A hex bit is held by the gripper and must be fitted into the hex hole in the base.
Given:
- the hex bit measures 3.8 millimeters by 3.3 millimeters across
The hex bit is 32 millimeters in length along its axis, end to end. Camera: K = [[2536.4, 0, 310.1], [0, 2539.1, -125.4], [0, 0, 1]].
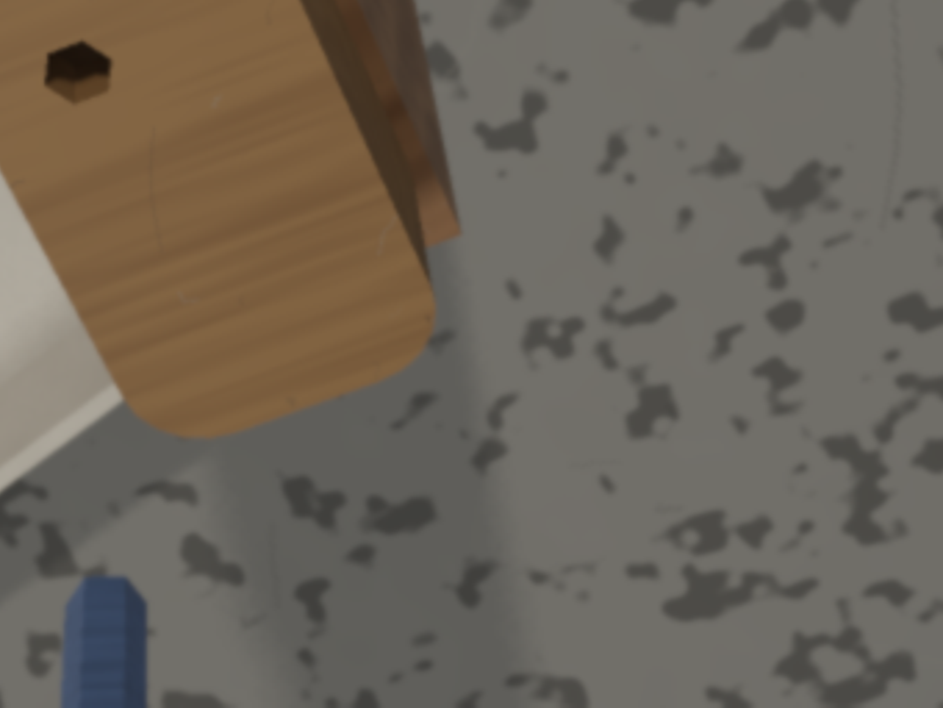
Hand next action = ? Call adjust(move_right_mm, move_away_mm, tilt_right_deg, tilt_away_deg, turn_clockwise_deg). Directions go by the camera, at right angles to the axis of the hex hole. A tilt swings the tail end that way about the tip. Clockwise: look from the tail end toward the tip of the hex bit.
adjust(-2.3, -1.9, 0, 2, -22)
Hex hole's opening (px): (78, 72)
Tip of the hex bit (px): (106, 601)
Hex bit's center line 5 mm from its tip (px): (104, 676)
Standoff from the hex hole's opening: 45 mm
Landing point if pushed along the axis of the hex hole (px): (113, 99)
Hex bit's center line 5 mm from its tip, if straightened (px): (105, 678)
